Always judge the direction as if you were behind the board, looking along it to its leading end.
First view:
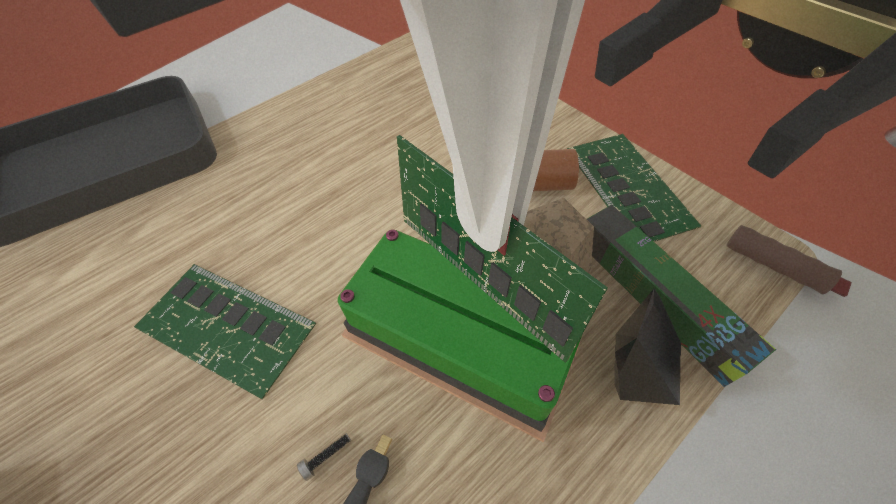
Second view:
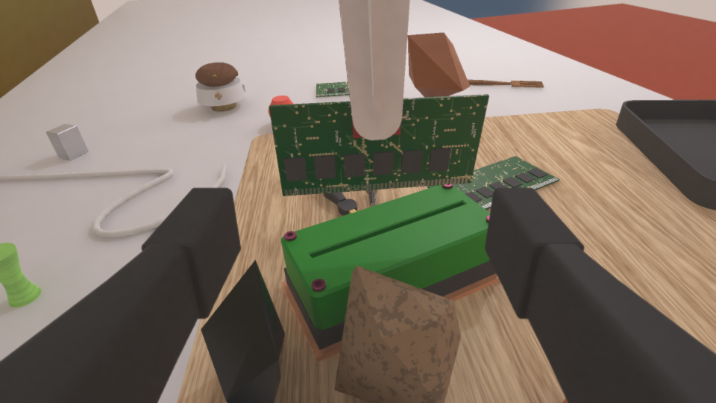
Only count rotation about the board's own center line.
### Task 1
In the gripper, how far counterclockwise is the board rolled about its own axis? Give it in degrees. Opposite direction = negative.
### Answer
1
